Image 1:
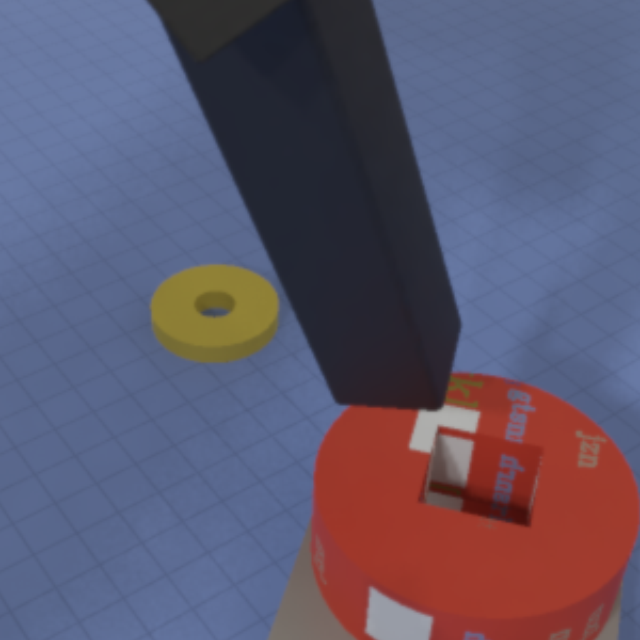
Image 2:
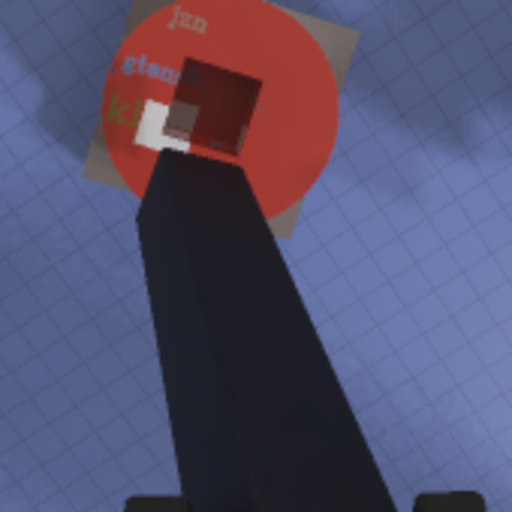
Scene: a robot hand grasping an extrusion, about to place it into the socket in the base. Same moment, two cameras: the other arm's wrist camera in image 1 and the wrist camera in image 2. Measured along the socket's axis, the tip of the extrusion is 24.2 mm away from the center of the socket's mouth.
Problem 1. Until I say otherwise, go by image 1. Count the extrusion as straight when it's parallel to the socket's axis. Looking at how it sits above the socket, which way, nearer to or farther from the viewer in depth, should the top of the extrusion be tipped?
Away from the viewer
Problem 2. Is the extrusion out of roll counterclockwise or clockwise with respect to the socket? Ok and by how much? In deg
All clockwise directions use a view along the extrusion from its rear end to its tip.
1° clockwise
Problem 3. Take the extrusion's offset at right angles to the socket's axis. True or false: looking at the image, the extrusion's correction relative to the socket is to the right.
True
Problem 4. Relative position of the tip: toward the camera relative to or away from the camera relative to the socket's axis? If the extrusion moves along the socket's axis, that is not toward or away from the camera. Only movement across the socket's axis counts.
away
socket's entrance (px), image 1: (482, 473)
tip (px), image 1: (398, 361)
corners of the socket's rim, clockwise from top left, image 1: (438, 424), (543, 447), (530, 527), (417, 502)
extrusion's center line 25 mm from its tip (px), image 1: (365, 272)
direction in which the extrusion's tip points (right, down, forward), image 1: [0.29, 0.58, 0.76]
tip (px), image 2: (189, 194)
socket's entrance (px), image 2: (212, 107)
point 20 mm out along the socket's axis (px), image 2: (212, 116)
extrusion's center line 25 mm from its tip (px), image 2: (208, 257)
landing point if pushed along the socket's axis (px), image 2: (191, 174)
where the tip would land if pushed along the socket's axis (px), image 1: (388, 453)
